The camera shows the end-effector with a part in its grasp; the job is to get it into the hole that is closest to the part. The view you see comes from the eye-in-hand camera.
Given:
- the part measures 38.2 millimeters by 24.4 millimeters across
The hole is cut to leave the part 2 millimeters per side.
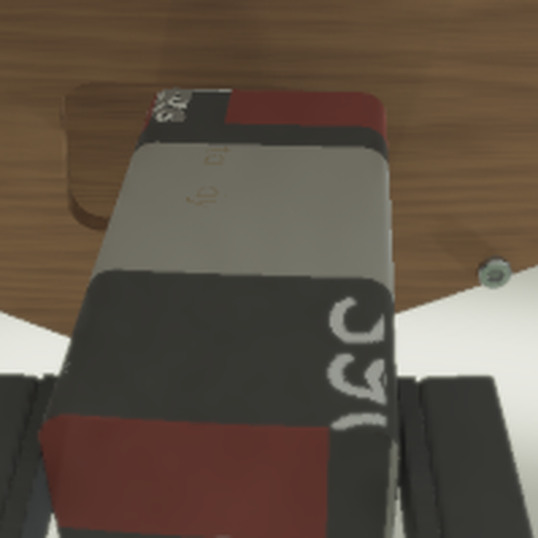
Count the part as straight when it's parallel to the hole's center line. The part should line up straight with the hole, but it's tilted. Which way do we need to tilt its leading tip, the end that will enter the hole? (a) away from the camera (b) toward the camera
a

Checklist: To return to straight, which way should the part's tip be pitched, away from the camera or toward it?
The tip should be pitched 2° away from the camera.

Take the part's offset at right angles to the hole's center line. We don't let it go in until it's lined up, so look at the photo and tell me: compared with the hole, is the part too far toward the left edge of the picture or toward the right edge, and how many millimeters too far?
Toward the right edge, 13 mm

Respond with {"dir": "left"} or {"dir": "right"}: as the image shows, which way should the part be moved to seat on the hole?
{"dir": "left"}

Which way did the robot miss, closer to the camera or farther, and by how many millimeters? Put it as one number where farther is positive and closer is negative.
-4 mm

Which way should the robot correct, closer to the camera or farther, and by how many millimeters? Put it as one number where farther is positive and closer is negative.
+4 mm

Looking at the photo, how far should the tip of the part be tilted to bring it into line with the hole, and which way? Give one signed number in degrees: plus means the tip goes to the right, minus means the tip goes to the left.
-3°
